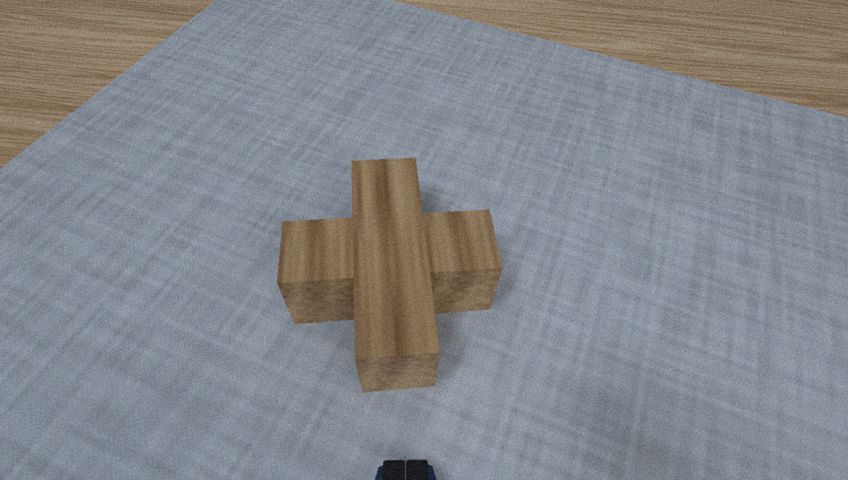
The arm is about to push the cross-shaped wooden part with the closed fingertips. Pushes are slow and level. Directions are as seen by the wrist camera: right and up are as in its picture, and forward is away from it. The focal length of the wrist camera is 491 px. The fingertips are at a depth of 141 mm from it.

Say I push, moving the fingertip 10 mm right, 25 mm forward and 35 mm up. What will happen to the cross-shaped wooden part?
It slides, and turns counterclockwise by about 10° (seen from above).
